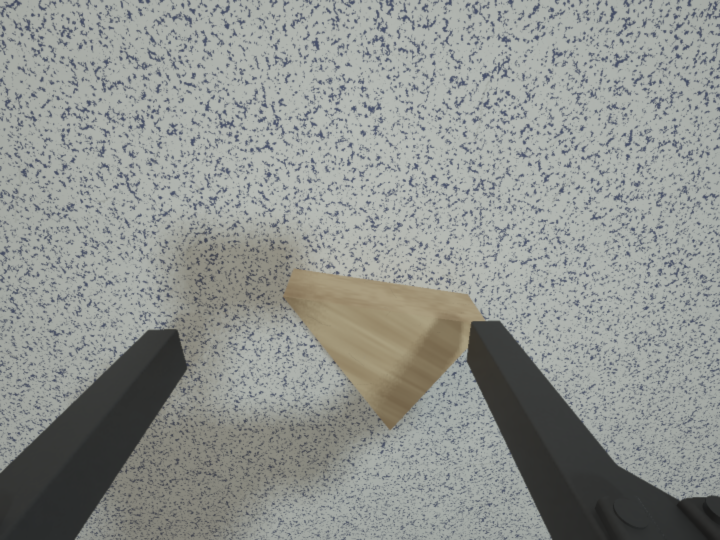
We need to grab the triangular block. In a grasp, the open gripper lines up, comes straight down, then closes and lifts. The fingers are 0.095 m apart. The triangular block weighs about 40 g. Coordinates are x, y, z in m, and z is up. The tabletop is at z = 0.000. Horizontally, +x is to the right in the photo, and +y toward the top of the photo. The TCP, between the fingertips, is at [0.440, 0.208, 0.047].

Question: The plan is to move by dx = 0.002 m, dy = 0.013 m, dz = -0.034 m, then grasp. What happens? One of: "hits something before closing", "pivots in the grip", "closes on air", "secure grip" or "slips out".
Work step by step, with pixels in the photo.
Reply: Open fingertips: [218, 273] and [452, 268]
Their height above the table: 0.013 m
Way in: clear.
The fingers overlap it by 0.014 m from their tips.
They meet a corner or a slope.
That's too steep for friction to hold.
Answer: slips out

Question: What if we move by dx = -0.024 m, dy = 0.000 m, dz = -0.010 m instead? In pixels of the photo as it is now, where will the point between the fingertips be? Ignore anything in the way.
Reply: [262, 331]

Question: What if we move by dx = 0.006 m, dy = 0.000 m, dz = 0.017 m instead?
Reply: [342, 380]

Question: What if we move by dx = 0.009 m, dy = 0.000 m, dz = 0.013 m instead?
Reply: [355, 370]
